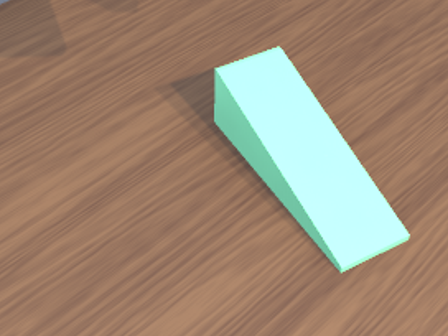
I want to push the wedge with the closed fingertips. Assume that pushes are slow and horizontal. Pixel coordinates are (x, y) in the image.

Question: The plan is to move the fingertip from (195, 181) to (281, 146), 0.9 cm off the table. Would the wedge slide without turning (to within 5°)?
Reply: Yes.
